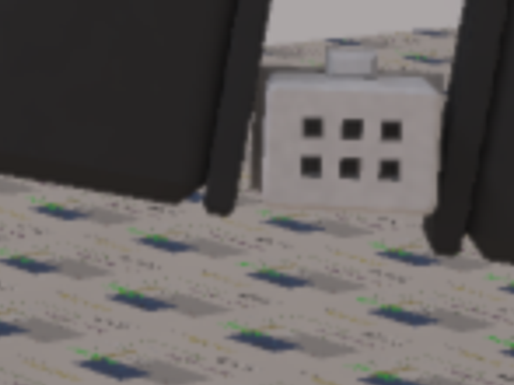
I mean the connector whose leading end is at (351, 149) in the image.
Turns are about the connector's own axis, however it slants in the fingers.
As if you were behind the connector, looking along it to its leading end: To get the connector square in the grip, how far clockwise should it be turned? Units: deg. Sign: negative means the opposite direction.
-8
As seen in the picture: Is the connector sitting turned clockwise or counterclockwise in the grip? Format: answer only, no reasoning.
counterclockwise
